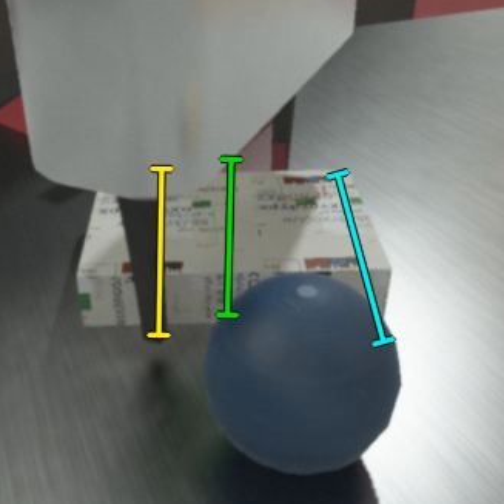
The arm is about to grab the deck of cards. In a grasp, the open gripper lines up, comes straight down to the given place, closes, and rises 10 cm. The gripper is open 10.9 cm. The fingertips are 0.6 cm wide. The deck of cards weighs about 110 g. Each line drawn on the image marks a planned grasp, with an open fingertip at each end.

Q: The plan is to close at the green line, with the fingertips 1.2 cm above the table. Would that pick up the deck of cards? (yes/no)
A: yes
